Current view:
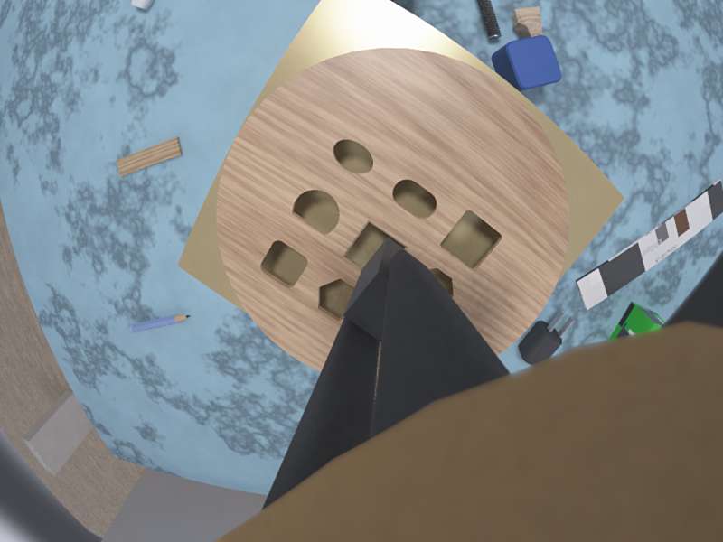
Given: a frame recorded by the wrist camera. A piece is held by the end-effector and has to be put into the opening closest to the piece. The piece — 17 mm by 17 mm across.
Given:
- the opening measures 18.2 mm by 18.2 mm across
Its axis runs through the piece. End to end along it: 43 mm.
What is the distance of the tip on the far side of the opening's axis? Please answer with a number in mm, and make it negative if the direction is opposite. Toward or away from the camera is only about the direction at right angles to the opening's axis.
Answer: 3.9

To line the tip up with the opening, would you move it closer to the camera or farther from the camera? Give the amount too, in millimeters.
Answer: 3.9 mm closer

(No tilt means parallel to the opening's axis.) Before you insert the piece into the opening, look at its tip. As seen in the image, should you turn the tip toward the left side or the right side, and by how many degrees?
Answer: The left side, 2.2 degrees

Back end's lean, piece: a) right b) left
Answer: b

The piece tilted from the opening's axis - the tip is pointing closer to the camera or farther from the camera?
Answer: farther

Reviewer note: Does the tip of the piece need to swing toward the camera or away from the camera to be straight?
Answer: The tip needs to swing 4.2° toward the camera.
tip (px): [391, 265]
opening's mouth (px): [374, 252]
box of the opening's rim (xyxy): [343, 222, 406, 281]
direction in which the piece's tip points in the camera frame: [0.13, -0.32, 0.94]
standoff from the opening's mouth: 2.0 mm
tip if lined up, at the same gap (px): [374, 254]
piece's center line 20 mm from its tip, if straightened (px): [390, 287]
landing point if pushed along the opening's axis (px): [391, 263]
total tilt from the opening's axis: 4.8°
